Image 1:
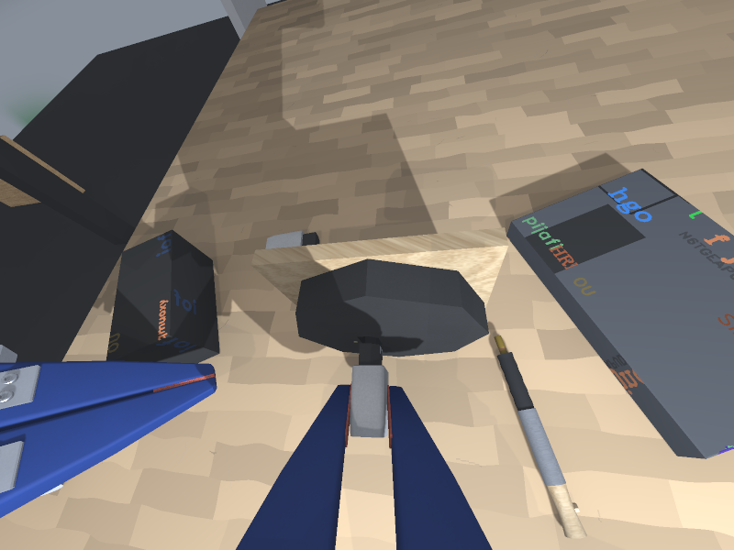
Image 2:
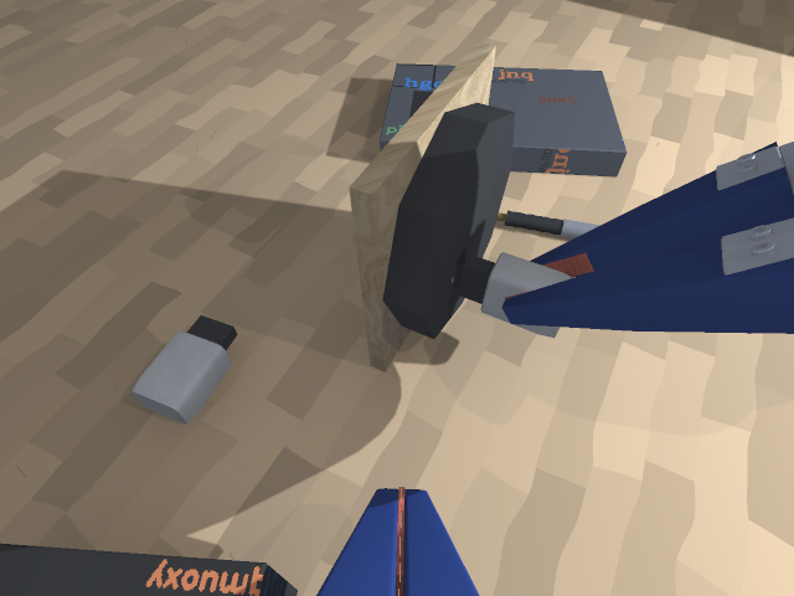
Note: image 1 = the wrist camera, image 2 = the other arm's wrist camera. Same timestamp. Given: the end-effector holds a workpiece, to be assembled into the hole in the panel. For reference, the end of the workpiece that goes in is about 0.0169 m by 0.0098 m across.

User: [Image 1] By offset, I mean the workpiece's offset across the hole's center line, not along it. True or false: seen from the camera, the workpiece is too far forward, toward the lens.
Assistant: False

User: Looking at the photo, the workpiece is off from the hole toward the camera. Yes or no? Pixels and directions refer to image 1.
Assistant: No

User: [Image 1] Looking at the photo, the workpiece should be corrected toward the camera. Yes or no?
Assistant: Yes
